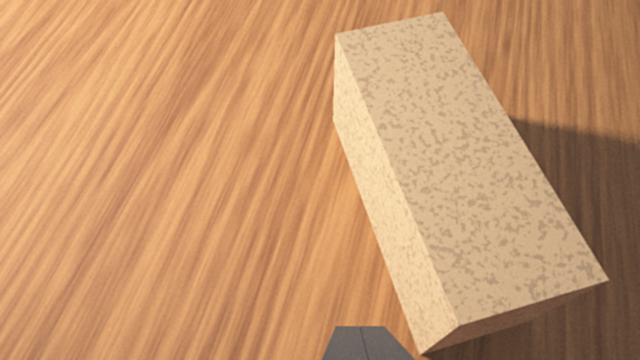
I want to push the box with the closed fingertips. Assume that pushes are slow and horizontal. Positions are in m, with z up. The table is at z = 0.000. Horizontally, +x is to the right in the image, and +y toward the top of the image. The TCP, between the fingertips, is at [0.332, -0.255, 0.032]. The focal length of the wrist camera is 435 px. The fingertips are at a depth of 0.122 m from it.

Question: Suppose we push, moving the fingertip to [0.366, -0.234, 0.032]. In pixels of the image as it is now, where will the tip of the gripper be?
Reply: [468, 261]

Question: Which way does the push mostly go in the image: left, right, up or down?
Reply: right

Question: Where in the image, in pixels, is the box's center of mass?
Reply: [431, 177]

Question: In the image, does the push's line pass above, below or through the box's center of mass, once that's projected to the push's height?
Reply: Below it

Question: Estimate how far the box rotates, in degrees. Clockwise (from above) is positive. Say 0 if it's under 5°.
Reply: -19
